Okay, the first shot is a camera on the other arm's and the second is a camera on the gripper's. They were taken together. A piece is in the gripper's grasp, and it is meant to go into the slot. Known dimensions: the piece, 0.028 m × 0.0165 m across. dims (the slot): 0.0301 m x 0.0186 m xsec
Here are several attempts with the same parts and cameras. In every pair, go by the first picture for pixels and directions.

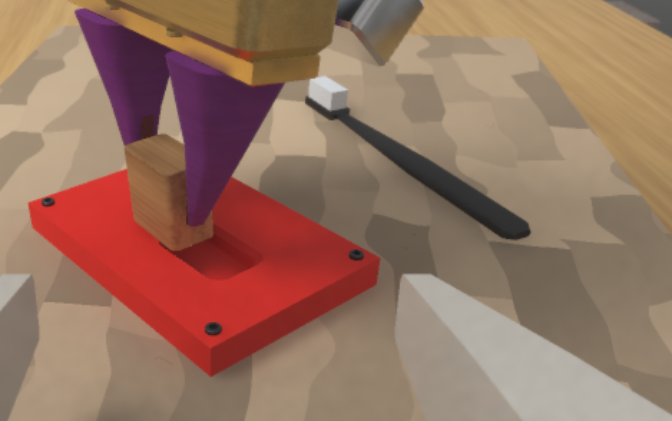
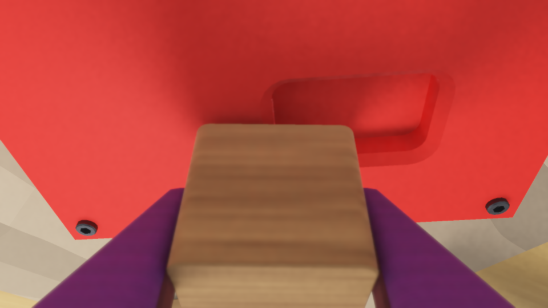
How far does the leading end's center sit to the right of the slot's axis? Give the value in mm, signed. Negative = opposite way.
-12.1
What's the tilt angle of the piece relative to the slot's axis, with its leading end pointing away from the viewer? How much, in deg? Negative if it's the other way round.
0
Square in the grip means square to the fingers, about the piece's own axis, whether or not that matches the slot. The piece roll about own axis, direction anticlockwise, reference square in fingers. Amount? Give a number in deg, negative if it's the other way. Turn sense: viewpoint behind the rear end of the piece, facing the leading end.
0
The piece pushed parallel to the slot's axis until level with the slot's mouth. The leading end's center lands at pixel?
(173, 234)

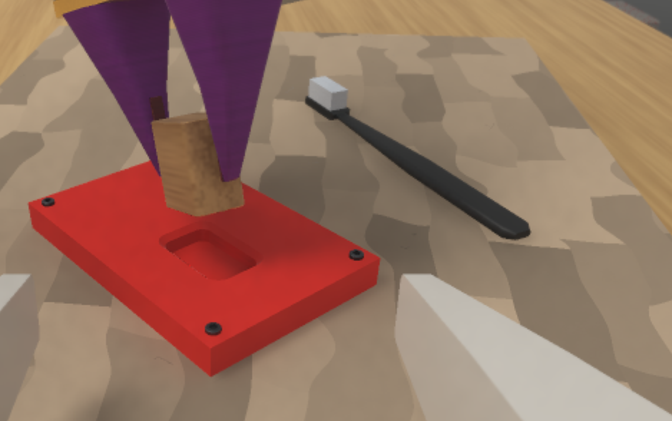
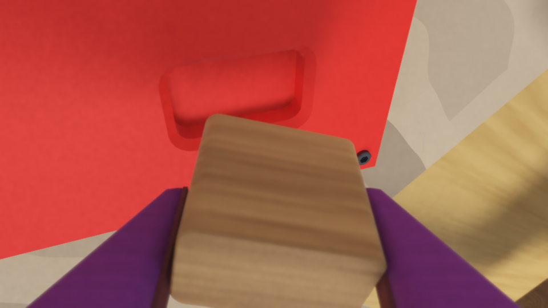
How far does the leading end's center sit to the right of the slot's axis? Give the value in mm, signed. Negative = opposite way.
-1.5
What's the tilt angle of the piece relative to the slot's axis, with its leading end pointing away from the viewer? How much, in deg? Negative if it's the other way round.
-18
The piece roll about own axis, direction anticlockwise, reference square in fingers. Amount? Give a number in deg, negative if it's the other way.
-13
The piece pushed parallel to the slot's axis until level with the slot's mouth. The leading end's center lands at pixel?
(205, 253)

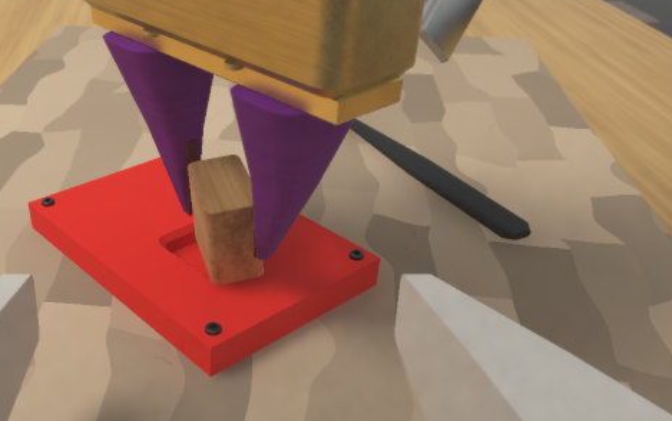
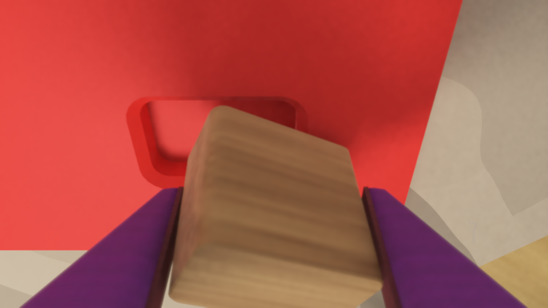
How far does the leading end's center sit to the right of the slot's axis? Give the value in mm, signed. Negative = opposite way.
6.0
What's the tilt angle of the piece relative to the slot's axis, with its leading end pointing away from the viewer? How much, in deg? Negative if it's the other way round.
6
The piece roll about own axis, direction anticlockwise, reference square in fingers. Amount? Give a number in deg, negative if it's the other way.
-26
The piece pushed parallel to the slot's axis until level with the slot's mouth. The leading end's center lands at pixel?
(228, 261)

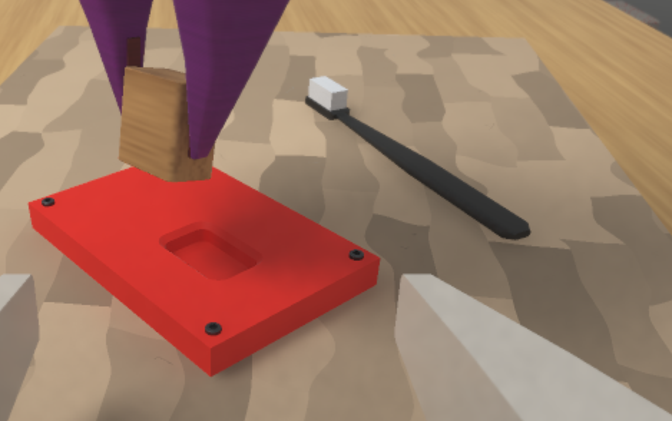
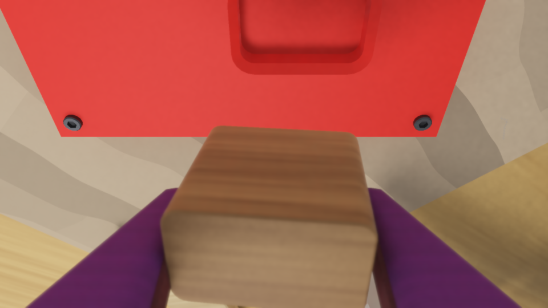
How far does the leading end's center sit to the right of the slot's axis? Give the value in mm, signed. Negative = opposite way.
-13.6
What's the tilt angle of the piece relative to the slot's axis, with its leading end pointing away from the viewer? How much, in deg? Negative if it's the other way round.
-13
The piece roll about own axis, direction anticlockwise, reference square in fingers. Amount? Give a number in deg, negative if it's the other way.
-1
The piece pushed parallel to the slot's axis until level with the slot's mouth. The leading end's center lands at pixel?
(168, 256)

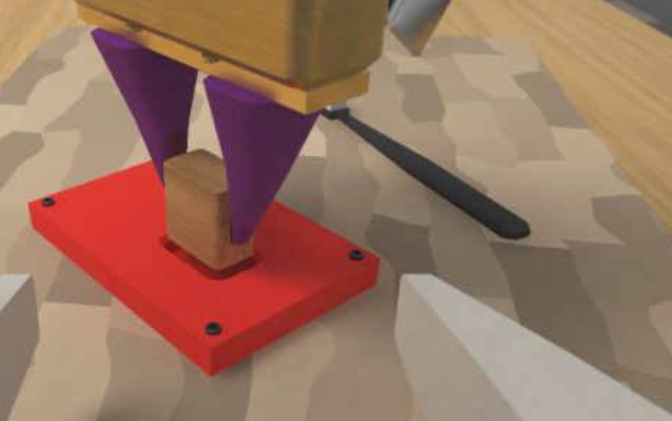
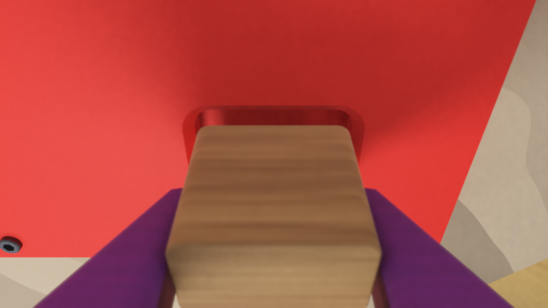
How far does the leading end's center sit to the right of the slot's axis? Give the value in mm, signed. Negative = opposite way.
0.0
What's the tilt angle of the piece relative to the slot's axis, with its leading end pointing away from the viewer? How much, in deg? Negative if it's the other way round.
0
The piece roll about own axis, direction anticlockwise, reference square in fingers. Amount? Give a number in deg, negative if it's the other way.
0
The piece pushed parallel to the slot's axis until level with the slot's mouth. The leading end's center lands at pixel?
(209, 249)

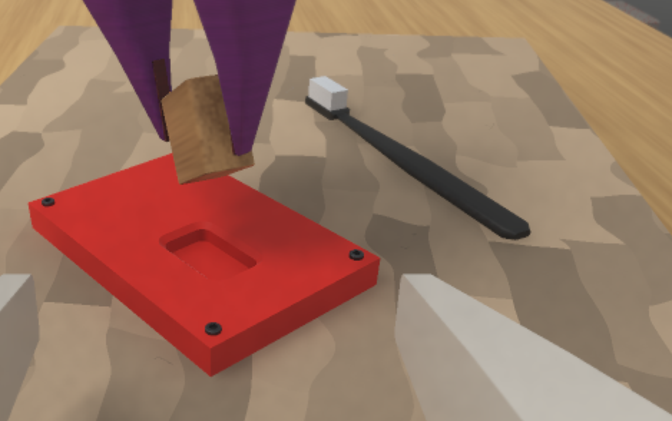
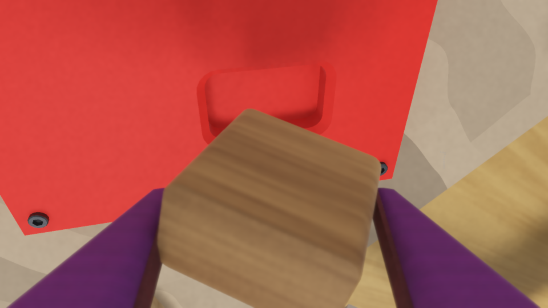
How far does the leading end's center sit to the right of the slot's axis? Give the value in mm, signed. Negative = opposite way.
2.1
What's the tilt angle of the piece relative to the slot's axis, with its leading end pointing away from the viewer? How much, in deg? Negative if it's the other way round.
-30
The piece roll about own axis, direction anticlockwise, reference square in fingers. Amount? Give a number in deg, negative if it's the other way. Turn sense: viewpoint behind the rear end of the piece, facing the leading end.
-15
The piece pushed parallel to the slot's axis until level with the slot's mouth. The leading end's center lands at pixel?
(216, 247)
